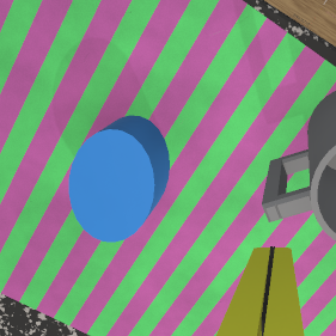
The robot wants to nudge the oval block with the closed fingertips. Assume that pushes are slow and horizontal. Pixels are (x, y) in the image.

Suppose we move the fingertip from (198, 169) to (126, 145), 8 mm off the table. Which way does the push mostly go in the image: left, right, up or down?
left

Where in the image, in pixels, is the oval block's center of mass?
(121, 178)

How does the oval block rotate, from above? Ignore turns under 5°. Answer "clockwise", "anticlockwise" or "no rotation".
anticlockwise
